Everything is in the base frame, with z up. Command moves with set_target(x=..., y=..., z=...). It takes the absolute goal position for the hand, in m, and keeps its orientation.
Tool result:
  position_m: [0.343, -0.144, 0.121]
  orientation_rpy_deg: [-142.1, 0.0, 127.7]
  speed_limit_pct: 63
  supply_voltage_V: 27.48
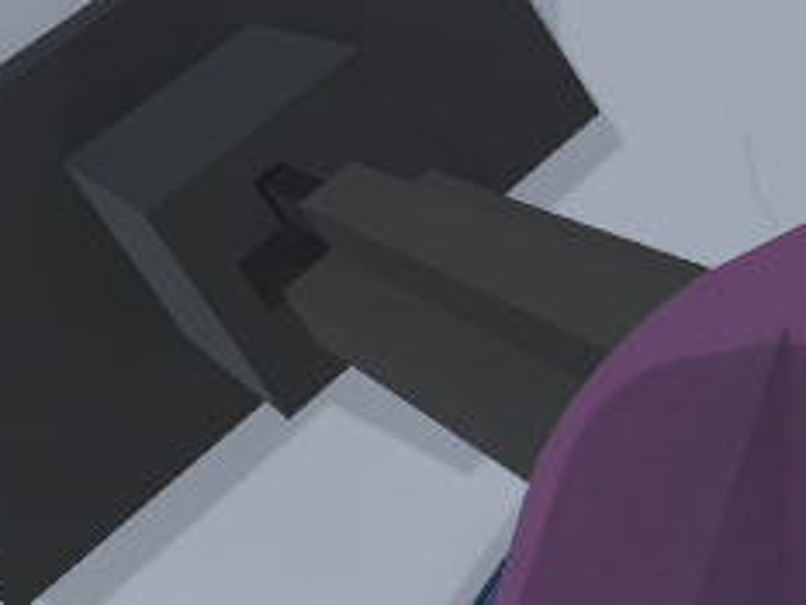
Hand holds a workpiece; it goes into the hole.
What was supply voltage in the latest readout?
27.48 V
